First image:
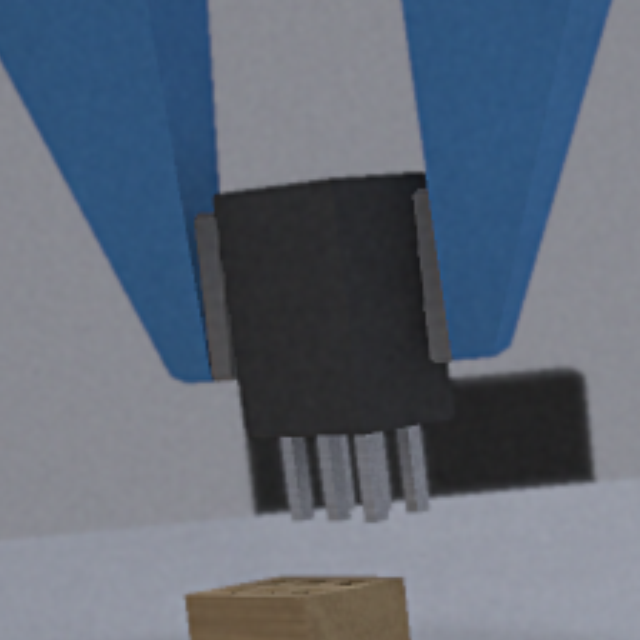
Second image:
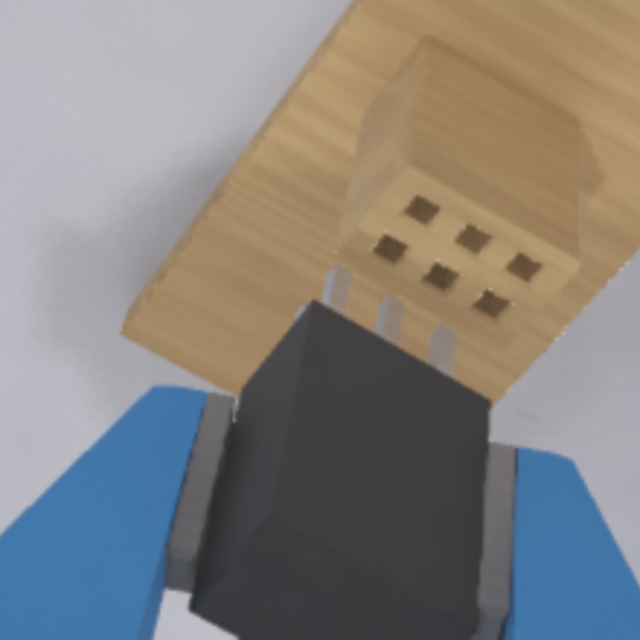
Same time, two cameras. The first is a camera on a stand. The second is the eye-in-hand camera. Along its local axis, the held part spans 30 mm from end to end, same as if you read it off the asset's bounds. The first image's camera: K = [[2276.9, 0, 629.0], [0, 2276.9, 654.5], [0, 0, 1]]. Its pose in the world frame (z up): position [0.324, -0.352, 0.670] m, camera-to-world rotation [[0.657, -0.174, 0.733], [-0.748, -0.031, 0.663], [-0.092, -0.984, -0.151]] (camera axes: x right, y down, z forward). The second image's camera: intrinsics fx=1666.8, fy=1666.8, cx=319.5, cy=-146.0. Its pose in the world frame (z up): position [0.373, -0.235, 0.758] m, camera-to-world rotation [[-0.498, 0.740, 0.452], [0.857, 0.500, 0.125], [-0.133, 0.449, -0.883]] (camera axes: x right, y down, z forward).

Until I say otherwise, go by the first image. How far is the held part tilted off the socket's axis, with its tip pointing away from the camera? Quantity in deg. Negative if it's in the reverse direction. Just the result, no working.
2
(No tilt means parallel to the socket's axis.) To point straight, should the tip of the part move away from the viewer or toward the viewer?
toward
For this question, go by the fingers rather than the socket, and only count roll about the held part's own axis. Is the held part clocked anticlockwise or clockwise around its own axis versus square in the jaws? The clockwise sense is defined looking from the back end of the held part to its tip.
clockwise
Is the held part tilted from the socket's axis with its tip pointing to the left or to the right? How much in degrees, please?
1° right
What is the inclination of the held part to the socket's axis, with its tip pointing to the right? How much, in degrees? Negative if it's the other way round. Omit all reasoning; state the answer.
1
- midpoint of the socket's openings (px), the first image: (293, 586)
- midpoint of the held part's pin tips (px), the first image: (360, 515)
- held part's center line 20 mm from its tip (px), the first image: (332, 295)
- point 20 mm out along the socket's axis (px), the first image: (268, 366)
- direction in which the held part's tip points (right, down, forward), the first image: [0.10, 0.98, 0.19]
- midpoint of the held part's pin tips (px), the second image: (375, 323)
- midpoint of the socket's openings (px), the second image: (456, 260)
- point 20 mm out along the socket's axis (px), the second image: (440, 439)
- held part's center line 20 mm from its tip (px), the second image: (347, 508)
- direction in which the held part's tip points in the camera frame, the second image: [0.13, -0.41, 0.90]
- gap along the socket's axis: 5.7 mm
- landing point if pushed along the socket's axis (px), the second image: (382, 276)
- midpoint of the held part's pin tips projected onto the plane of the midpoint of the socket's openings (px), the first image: (367, 577)
